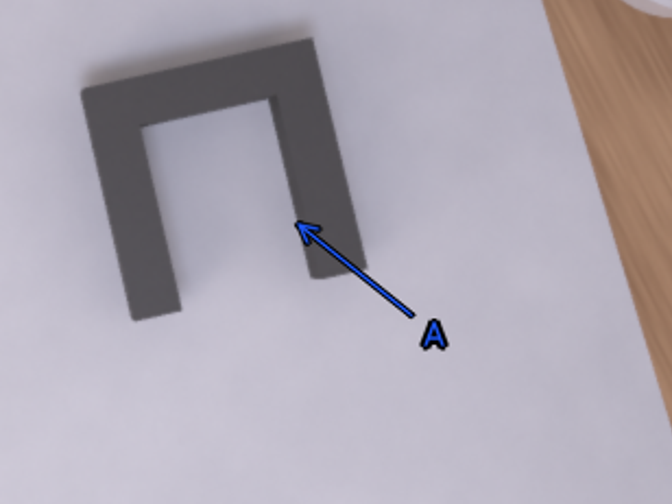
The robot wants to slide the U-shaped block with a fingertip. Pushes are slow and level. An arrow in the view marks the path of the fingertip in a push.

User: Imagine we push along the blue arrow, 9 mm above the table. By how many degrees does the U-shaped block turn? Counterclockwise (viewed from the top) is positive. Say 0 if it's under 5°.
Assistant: 0
